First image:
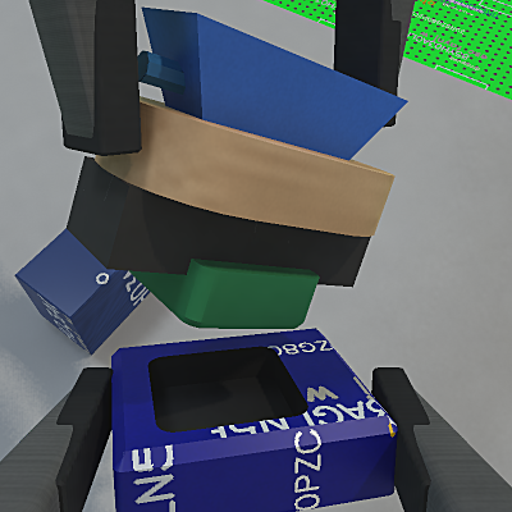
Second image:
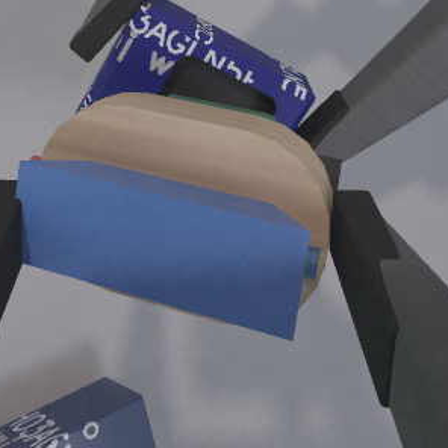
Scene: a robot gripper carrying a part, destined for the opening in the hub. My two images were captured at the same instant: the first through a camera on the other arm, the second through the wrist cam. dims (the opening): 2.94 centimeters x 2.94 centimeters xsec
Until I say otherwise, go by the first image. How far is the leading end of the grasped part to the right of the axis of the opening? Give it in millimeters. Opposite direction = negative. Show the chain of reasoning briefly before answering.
Tip at (212, 297), opening at (222, 383)
Gap along the axis ≈ 19.3 mm
Pushed straight in, it lands at (213, 384)
Its miss has a component of 9.4 px to the left
Scale that way ≈ 4.82 px/mm
Offset = 9.4 / 4.82 = 2.0 mm
So: -2.0
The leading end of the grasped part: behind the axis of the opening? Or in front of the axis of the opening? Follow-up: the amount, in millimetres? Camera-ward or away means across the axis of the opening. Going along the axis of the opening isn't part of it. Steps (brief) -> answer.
The first image: tip at (212, 297), opening at (222, 383)
The second image: tip at (213, 160), opening at (205, 122)
Let g be the gap along the axis, d the offset away from the first image's camera, and s the offset to the right in the first image
s ≈ -1.9 mm
In the first image it looks 16.7 mm out along the axis: 0.87 g + 0.5 d = 16.7
In the second image it looks 1.5 mm across the axis (right is positive): -0.67 d - 0.74 s = 1.5
Solving: g = 19.3 mm, d = -0.1 mm
So: in front, 0.1 mm
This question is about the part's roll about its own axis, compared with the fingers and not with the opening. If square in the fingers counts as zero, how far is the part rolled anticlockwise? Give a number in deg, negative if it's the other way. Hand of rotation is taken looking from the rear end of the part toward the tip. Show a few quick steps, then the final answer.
Across its tip, its midline runs from (153, 294) to (262, 299)
Square in the fingers, that would run from (157, 297) to (258, 296)
So it's rolled about 6° clockwise
So: -6
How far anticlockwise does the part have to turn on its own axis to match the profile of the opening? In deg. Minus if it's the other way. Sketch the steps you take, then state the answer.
Across its tip, its midline runs from (153, 294) to (262, 299)
Matched to the opening, that would run from (145, 283) to (274, 310)
So it's rolled about 23° anticlockwise
So: -23
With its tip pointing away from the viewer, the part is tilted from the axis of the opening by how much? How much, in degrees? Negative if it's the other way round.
-2
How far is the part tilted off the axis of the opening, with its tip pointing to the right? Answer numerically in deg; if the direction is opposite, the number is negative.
-17
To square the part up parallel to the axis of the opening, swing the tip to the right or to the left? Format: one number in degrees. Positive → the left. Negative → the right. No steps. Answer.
-17
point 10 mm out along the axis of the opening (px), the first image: (222, 339)
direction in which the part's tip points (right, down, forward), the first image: [-0.29, 0.94, 0.18]
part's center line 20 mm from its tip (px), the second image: (191, 189)
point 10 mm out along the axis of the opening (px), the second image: (205, 138)
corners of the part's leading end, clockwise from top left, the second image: (166, 94), (278, 117), (261, 228), (152, 201)
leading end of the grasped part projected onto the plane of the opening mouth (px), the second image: (211, 126)
